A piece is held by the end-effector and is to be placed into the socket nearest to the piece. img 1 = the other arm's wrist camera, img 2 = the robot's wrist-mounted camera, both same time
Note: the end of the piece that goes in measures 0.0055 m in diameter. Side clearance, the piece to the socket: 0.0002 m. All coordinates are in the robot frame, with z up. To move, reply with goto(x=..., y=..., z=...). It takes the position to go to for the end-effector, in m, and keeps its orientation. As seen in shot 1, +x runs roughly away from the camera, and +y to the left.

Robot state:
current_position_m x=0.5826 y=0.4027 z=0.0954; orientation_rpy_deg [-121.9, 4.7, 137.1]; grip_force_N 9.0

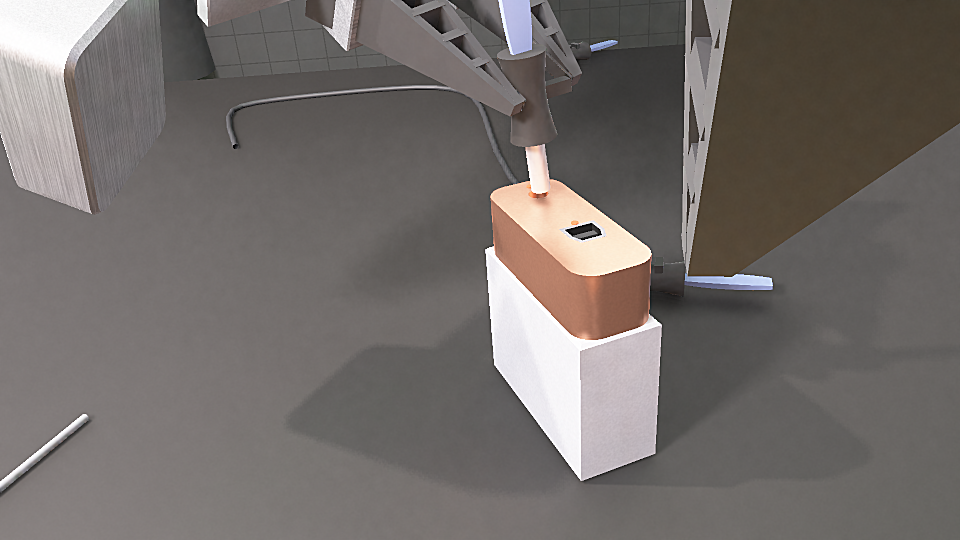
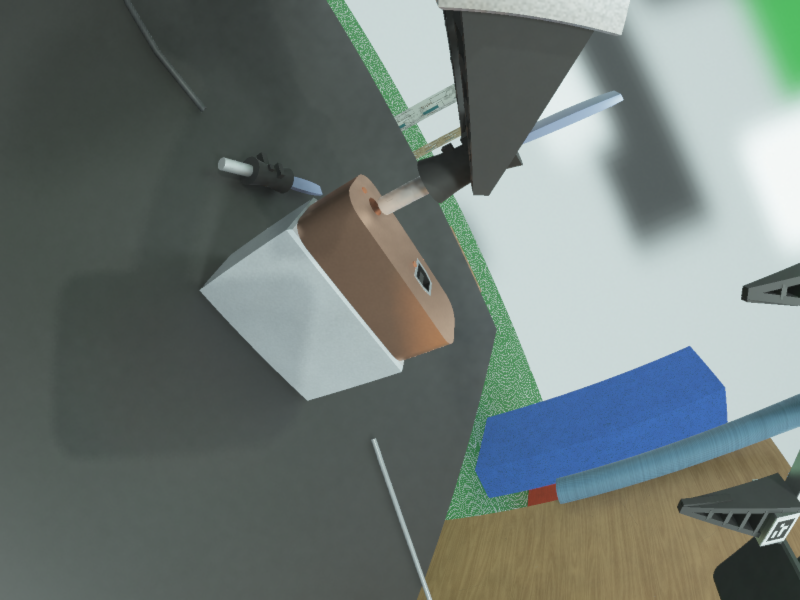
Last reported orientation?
[-121.9, 4.7, 137.1]

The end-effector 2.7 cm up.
goto(x=0.5826, y=0.4027, z=0.1224)
